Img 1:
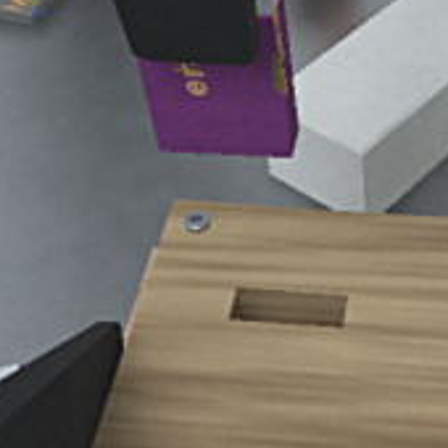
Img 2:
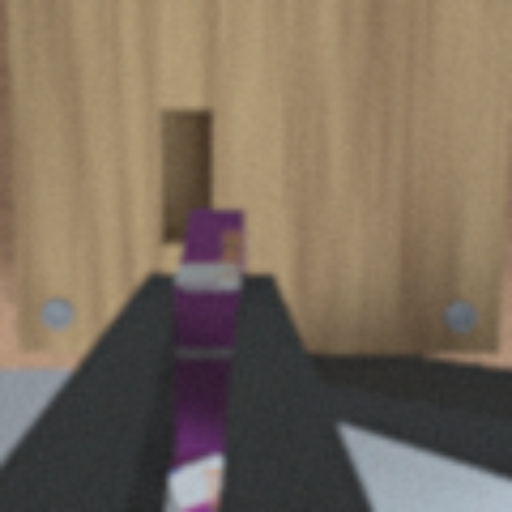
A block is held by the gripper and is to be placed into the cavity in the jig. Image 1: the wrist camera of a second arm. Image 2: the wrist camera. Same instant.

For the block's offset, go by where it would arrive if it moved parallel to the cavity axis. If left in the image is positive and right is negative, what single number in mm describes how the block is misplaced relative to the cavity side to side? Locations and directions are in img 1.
+4.6 mm
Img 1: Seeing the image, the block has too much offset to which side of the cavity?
The left
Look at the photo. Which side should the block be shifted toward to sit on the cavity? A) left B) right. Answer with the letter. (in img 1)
B
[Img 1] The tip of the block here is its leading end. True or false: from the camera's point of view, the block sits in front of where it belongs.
True
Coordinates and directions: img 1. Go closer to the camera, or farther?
Farther.
